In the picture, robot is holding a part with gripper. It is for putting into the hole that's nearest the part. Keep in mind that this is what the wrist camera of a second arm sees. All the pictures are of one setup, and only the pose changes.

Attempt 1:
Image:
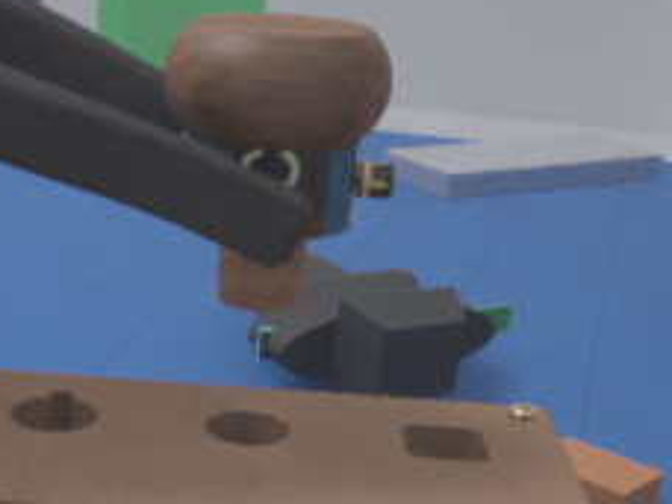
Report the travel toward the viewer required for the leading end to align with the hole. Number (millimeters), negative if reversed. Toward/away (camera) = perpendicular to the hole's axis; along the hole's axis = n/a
0.0

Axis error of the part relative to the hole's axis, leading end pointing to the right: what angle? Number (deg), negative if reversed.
0
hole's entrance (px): [247, 428]

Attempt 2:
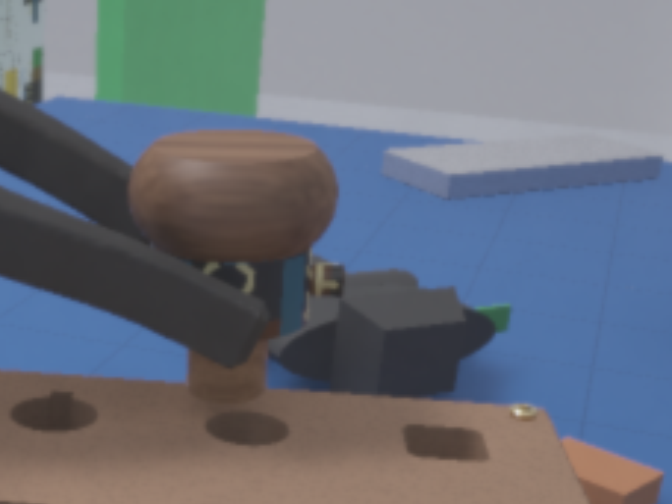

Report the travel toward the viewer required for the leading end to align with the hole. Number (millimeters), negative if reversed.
9.3

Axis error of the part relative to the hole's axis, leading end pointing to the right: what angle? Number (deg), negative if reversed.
2
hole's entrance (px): [247, 428]

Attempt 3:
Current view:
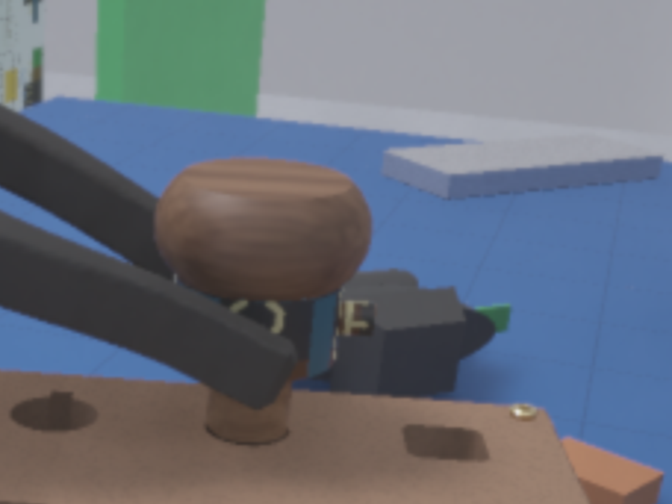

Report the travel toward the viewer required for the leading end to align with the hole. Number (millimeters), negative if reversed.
-0.1

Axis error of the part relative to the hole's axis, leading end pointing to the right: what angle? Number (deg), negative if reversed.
0
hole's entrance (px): [247, 428]

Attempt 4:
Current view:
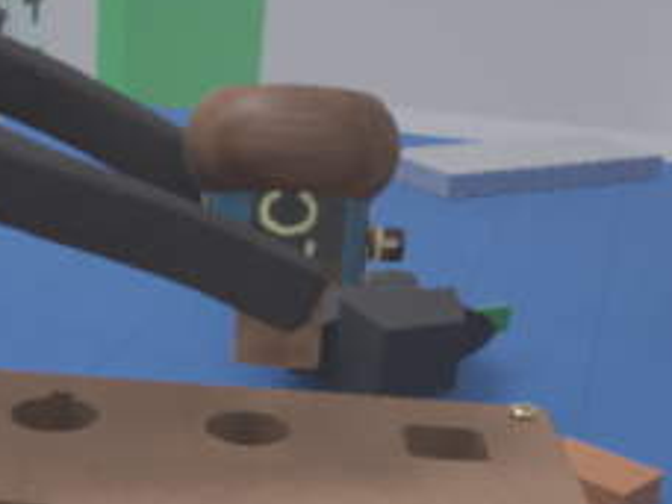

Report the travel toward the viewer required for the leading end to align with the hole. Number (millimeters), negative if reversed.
-3.1

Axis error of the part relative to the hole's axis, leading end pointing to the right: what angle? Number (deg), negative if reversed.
1
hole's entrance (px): [247, 428]

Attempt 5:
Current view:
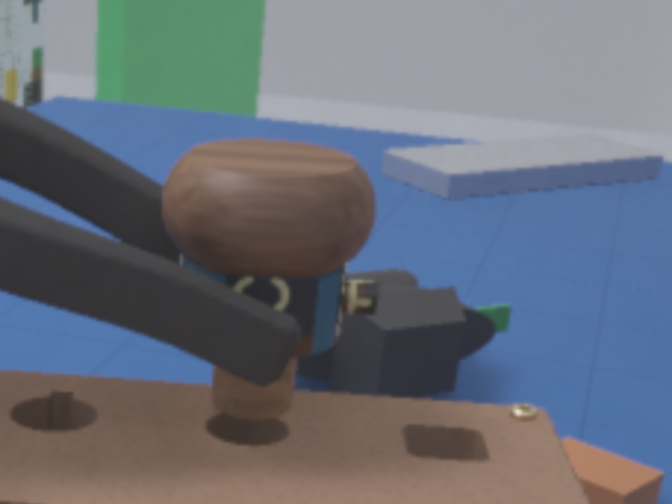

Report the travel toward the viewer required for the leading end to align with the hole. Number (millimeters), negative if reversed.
4.6

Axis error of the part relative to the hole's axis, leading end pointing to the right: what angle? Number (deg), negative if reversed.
0
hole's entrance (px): [247, 428]

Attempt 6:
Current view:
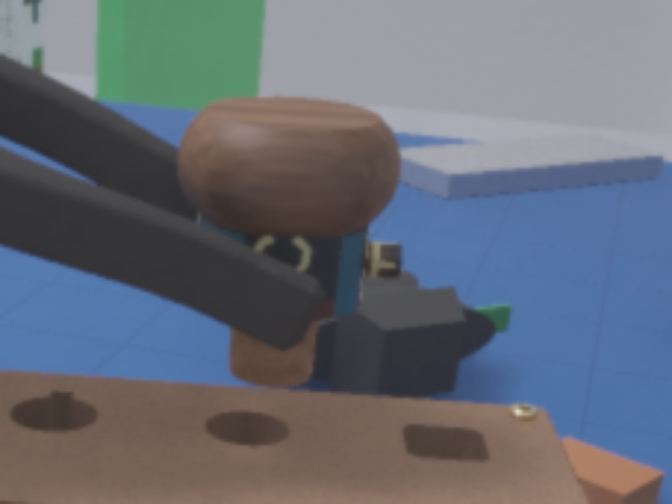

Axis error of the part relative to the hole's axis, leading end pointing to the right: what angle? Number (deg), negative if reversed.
0
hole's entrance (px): [247, 428]

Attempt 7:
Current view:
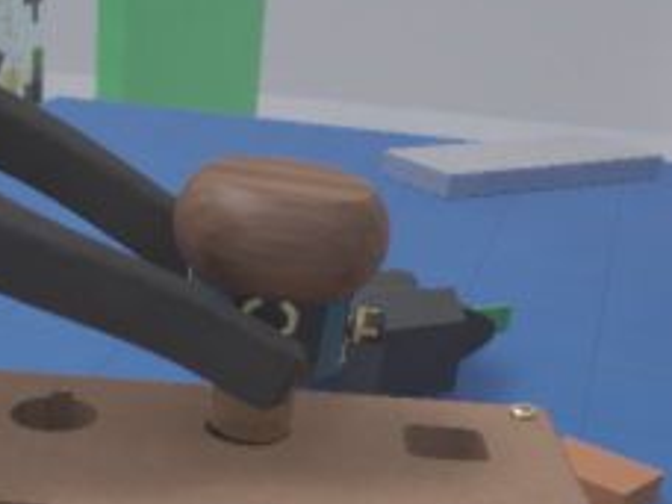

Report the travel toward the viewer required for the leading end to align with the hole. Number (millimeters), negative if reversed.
0.1

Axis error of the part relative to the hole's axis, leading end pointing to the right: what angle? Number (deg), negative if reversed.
-4
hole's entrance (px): [247, 428]

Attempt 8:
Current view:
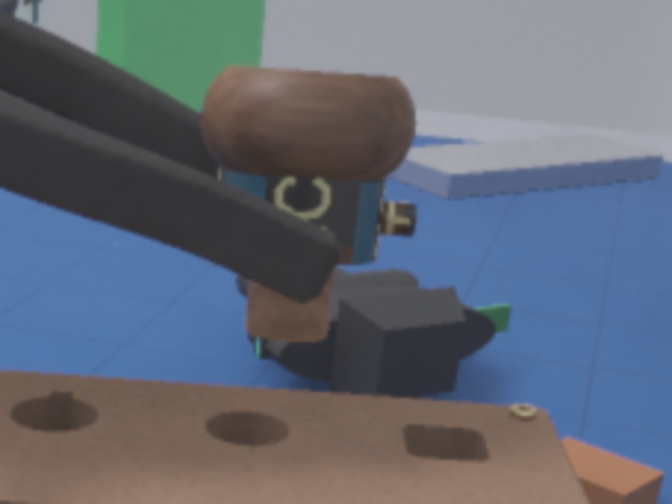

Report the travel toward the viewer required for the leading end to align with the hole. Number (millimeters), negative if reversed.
6.5

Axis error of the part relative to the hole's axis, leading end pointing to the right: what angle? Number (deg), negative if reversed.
-1
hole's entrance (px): [247, 428]
